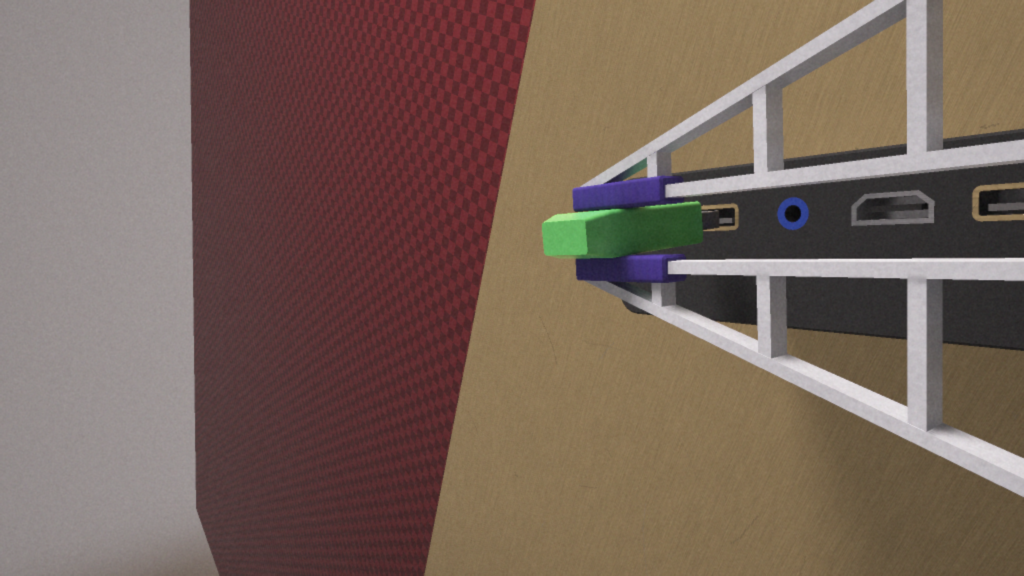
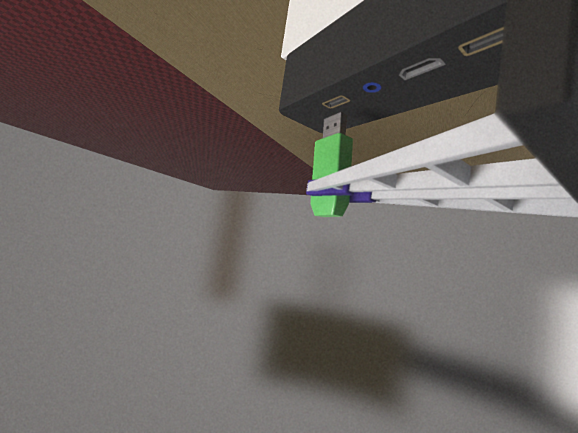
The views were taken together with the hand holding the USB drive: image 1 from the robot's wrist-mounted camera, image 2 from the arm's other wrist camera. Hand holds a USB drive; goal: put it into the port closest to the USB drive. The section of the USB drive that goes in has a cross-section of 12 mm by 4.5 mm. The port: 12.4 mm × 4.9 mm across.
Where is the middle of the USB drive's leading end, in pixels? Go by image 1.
[699, 220]
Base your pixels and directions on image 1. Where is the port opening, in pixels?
[714, 217]
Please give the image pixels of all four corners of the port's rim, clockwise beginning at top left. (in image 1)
[695, 210], [734, 207], [735, 226], [695, 227]
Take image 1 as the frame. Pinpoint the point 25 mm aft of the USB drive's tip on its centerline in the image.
[639, 228]
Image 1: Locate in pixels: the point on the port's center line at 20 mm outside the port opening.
[667, 220]
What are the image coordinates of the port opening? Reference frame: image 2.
[335, 102]
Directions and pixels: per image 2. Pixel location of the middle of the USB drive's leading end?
[335, 116]
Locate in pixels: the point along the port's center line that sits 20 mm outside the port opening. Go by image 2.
[330, 140]
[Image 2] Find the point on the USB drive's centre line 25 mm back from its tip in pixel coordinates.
[331, 164]
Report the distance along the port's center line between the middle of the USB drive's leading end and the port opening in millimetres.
7.8 mm
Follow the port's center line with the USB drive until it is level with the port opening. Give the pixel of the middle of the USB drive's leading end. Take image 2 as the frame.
[337, 102]
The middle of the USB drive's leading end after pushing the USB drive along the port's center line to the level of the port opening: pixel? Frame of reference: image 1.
[716, 219]
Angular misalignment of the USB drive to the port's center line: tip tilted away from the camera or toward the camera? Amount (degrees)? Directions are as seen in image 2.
0 degrees
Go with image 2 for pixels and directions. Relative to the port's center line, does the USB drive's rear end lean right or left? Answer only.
right
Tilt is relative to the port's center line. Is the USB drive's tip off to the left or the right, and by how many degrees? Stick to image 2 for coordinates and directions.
The left, 3°
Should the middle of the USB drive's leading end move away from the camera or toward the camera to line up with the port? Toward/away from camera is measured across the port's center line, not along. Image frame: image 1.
away
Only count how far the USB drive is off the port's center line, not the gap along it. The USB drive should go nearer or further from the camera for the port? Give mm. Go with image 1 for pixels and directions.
Further, 0.6 mm.
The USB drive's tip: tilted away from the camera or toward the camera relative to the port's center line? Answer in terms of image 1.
away
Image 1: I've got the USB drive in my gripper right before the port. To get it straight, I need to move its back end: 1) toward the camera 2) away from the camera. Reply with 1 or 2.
2
